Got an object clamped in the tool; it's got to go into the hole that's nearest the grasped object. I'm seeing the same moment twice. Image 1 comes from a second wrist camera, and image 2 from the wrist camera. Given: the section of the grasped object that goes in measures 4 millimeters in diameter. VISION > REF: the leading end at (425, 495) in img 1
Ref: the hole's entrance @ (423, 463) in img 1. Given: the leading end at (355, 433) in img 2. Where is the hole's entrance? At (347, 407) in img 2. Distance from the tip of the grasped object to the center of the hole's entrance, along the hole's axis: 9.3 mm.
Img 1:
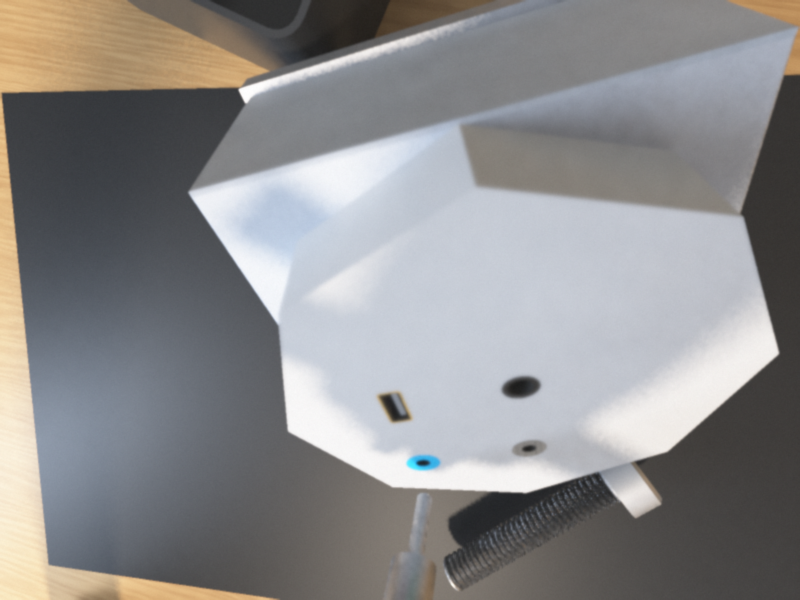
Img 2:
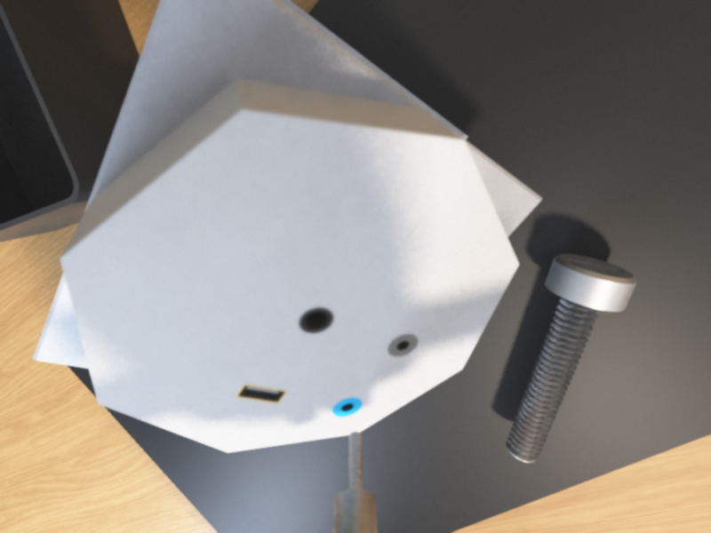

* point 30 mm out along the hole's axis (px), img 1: (429, 583)
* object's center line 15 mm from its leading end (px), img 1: (416, 551)
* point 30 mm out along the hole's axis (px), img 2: (376, 505)
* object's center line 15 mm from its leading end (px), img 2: (355, 486)
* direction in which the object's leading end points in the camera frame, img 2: [0.00, -0.62, 0.79]
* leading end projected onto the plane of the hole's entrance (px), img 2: (347, 407)
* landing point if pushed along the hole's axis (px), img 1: (423, 463)
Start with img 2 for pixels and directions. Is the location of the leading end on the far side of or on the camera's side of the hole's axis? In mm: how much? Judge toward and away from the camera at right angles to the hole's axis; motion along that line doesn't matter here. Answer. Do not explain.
0.1 mm to the far side
